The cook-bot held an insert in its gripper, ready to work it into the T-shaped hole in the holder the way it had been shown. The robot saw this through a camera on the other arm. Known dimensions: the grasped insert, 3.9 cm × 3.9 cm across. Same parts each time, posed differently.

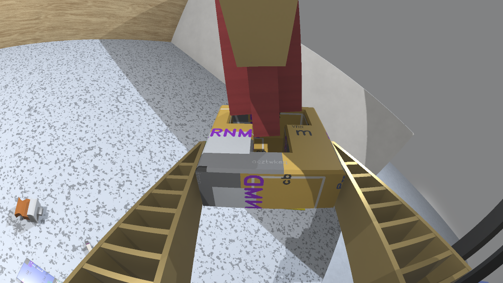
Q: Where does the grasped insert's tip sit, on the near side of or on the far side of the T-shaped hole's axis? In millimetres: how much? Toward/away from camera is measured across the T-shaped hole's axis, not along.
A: 1.6 mm to the far side
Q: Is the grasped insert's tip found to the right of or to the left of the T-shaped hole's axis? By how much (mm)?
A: 2.1 mm left
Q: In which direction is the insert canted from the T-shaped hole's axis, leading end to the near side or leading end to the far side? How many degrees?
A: 2° to the near side
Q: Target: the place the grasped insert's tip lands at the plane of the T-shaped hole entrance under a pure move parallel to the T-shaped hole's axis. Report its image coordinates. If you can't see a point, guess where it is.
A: (265, 124)
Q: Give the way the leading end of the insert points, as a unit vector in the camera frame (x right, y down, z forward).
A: [0.09, 0.85, 0.52]

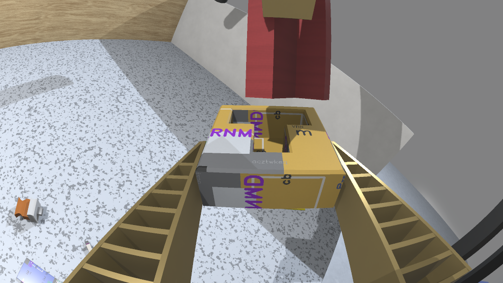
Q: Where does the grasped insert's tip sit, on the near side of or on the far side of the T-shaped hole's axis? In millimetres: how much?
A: 5.6 mm to the near side
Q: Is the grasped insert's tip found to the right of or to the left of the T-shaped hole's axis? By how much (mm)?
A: 3.7 mm right
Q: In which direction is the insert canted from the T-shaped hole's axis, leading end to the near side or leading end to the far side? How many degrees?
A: 19° to the near side
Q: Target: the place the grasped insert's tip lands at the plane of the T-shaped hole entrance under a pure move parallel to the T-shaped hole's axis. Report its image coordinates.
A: (276, 132)
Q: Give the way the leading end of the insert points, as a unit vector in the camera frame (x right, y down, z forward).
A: [-0.03, 0.97, 0.25]

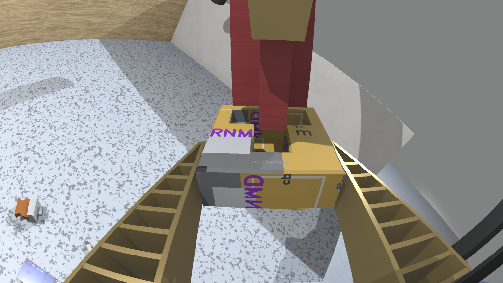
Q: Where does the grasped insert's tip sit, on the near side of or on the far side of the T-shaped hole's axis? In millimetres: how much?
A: 0.0 mm
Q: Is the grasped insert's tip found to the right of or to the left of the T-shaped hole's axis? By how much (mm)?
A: 0.0 mm
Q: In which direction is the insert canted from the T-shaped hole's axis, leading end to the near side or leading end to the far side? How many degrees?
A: 0°
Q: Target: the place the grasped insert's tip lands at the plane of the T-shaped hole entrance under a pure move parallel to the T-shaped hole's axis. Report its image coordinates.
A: (269, 126)
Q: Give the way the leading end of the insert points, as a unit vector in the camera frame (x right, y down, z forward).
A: [0.00, 0.83, 0.55]

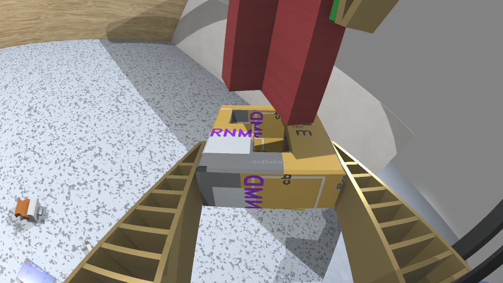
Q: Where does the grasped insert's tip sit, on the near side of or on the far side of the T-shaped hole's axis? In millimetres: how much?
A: 12.1 mm to the near side
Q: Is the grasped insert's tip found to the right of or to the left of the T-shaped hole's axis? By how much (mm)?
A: 2.9 mm right
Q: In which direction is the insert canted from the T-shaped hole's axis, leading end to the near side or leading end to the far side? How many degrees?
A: 8° to the far side
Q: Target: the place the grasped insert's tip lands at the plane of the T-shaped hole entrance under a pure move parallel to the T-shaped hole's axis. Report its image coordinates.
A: (274, 139)
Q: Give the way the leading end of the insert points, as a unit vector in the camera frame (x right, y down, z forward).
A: [-0.14, 0.73, 0.66]

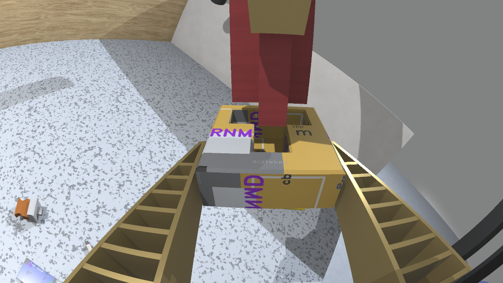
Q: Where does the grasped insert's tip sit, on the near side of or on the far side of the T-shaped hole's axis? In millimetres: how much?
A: 0.2 mm to the near side
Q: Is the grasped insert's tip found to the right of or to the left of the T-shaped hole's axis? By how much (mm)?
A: 0.2 mm left
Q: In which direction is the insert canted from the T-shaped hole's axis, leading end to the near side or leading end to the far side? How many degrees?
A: 0°
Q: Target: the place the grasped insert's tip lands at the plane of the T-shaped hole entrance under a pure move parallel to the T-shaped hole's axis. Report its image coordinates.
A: (269, 126)
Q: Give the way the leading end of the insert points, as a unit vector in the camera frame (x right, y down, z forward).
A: [0.00, 0.84, 0.55]

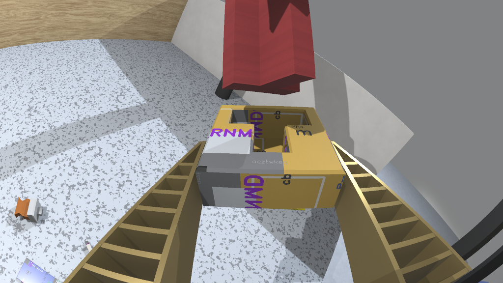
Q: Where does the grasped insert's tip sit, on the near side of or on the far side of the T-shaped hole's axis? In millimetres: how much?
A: 0.6 mm to the near side
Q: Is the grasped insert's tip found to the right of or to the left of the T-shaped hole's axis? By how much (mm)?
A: 2.5 mm right
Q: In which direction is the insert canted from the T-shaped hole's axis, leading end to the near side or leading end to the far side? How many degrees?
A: 31° to the near side
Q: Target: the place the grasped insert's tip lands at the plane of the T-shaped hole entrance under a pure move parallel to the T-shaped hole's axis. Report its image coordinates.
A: (274, 127)
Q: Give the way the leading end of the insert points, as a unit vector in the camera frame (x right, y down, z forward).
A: [0.00, 1.00, 0.04]

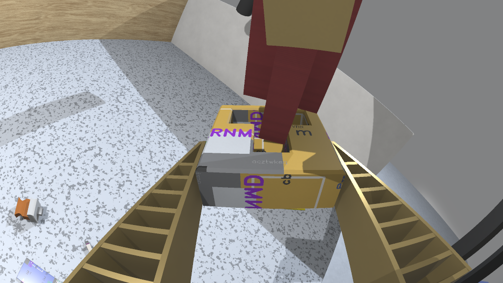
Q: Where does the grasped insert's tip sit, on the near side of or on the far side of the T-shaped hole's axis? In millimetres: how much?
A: 1.6 mm to the near side
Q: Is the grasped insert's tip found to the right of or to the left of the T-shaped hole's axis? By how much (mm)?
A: 4.0 mm right
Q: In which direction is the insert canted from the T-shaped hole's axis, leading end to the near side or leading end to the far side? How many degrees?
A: 19° to the far side
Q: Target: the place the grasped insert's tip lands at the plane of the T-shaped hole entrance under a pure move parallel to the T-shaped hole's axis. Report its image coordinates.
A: (277, 128)
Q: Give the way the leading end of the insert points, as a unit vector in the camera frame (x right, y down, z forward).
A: [-0.10, 0.60, 0.80]

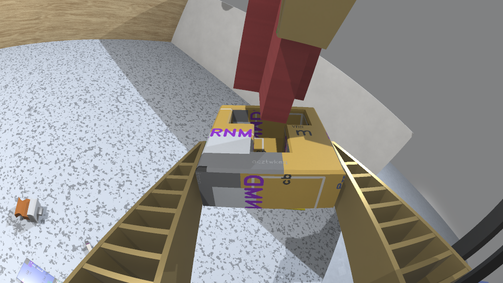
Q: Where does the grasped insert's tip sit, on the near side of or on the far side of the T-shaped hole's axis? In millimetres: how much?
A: 5.3 mm to the far side
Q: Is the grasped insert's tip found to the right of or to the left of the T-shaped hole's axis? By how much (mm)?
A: 0.4 mm left
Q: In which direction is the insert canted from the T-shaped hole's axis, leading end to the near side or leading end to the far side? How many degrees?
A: 7° to the far side
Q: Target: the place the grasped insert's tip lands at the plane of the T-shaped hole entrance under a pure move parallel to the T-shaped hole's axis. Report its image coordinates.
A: (269, 121)
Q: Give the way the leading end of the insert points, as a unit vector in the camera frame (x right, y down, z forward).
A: [-0.18, 0.74, 0.65]
